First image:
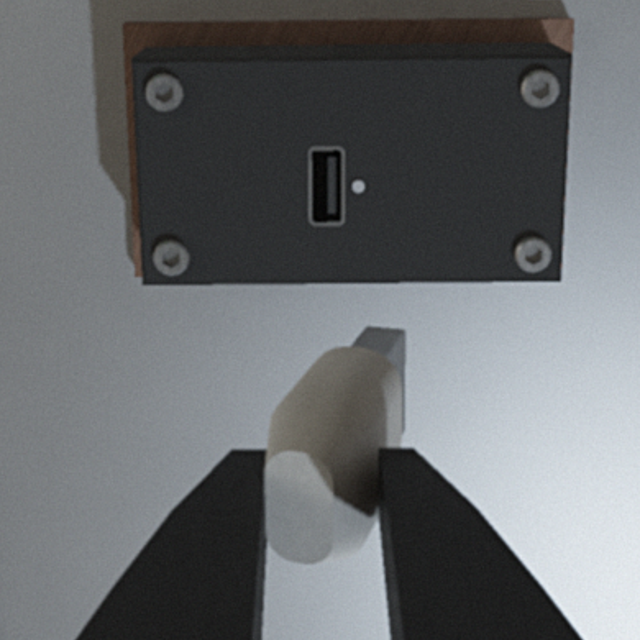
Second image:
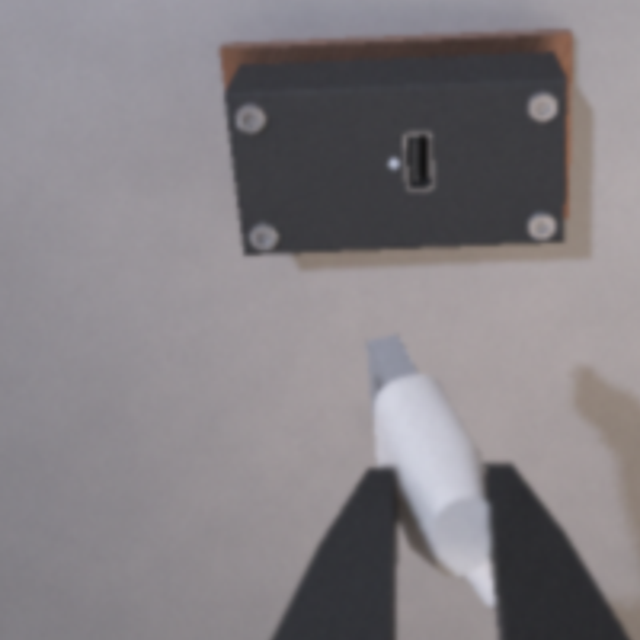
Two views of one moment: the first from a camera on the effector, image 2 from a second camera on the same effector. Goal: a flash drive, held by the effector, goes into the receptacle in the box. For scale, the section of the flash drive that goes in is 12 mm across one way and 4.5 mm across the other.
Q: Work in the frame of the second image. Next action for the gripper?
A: Tilt the flash drive's rear end 17° left, pivoting on its tip. Shift the flash drive 0.54 cm right and 0.39 cm away from the camera. Then guide it straight in.
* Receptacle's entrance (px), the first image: (326, 186)
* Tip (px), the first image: (385, 379)
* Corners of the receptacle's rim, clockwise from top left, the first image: (311, 149), (341, 149), (341, 222), (311, 222)
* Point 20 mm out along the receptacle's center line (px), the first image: (328, 213)
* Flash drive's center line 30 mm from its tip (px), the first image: (303, 502)
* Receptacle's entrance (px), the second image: (418, 162)
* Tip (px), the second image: (384, 374)
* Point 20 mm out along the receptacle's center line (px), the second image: (419, 202)
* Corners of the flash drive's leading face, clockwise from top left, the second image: (365, 340), (398, 333), (402, 406), (371, 414)
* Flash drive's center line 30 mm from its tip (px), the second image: (458, 529)
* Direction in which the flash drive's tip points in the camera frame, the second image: [-0.30, -0.33, 0.90]
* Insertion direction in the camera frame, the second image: [-0.01, -0.37, 0.93]
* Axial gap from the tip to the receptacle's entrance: 8.13 cm
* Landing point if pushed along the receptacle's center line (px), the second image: (393, 145)
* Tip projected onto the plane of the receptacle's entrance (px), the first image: (357, 210)
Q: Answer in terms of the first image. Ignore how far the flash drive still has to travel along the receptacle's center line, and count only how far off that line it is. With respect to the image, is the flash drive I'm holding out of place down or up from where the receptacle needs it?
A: down
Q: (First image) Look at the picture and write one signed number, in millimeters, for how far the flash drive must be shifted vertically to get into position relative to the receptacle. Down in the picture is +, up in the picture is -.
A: -4.1 mm
